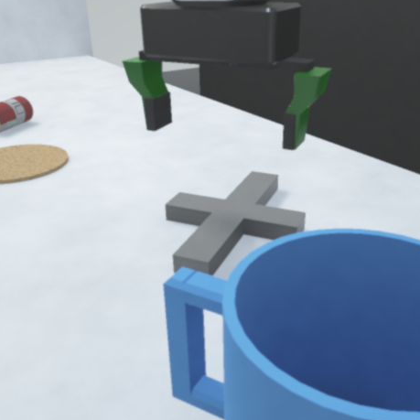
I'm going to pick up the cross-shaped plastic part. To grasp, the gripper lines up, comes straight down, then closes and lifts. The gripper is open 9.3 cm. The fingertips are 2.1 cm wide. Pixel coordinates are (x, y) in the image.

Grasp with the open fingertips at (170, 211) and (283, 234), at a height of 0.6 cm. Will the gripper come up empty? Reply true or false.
true
